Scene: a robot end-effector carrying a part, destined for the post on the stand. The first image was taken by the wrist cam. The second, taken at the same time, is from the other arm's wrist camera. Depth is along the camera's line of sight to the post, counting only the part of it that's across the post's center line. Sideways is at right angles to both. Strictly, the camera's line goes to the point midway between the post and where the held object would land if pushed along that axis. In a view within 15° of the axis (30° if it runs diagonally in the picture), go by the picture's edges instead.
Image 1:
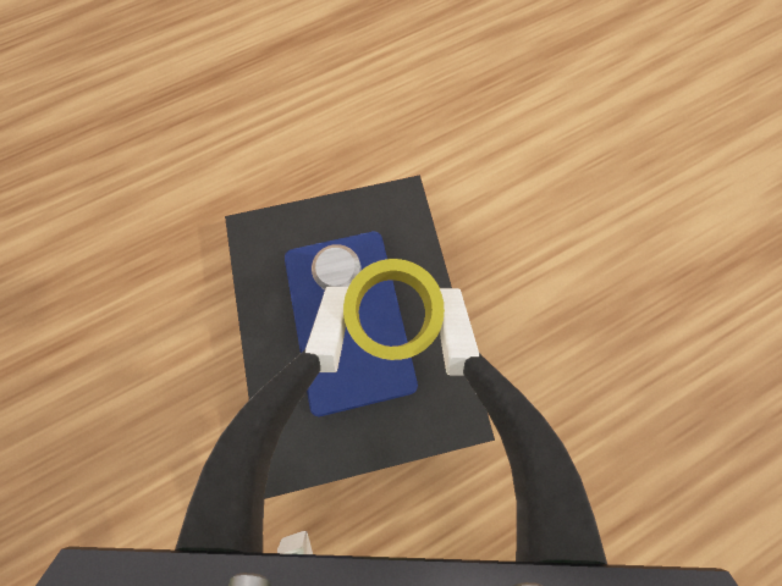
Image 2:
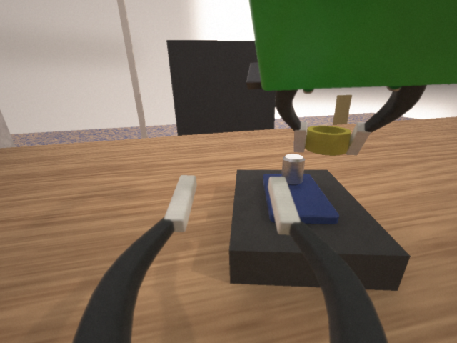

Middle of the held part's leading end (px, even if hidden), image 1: [392, 312]
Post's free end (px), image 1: [335, 266]
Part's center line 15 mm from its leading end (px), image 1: [394, 307]
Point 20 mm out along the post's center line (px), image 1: [325, 250]
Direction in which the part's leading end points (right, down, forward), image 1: [-0.02, 0.19, 0.98]
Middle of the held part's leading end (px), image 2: [325, 149]
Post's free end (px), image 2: [294, 156]
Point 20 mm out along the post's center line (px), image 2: [296, 134]
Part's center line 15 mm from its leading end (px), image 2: [328, 129]
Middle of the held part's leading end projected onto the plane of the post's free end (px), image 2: [322, 166]
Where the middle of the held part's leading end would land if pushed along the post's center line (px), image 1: [391, 317]
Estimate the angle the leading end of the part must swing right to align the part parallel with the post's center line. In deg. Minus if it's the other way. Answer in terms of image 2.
1
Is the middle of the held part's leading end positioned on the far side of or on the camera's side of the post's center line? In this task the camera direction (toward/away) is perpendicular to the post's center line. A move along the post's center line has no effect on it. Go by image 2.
Camera's side
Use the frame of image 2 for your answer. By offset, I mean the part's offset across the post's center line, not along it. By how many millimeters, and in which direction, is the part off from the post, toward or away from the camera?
19 mm toward the camera
